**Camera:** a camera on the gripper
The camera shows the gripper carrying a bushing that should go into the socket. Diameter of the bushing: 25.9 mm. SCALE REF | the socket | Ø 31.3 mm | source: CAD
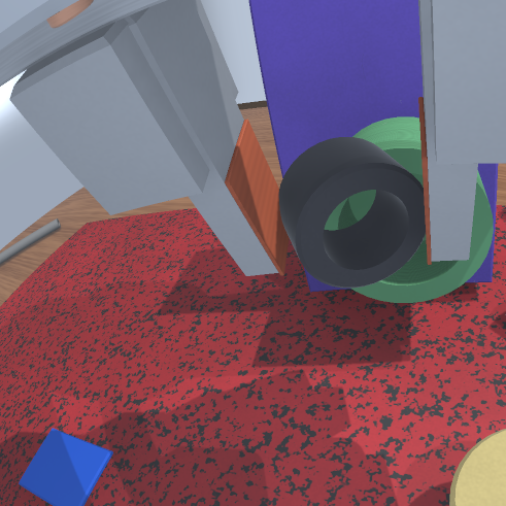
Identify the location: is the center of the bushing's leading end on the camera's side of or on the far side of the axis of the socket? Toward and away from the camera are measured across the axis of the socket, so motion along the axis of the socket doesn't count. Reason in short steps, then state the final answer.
Leading end at (339, 195), socket at (403, 233)
Gap along the axis ≈ 8.1 mm
Pushed straight in, it lands at (344, 180)
Its miss has a component of 43.3 px towards the camera
Scale that way ≈ 3.85 px/mm
Offset = 43.3 / 3.85 = 11.2 mm
Final answer: camera's side
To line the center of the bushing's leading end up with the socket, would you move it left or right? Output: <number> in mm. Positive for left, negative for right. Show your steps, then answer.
Leading end at (339, 195), socket at (403, 233)
Gap along the axis ≈ 8.1 mm
Pushed straight in, it lands at (344, 180)
Its miss has a component of 66.8 px left
Scale that way ≈ 4.36 px/mm
Offset = 66.8 / 4.36 = 15.3 mm
Final answer: -15.3
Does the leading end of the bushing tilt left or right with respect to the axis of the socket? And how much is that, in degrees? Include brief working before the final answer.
Leading end at (339, 195)
10 mm back along its center line: (355, 216)
If it were straight, that would be at (331, 217)
The difference has a component of 22.8 px right
At about 5.27 px/mm, that's 22.8 / 5.27 = 4.3 mm
Its tail end leans asin(4.3 / 10) = 25° that way, so its leading end points left
Final answer: left, 25°
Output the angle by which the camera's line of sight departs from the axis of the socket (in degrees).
29°
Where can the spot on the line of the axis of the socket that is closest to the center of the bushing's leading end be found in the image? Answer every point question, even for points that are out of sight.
(402, 250)
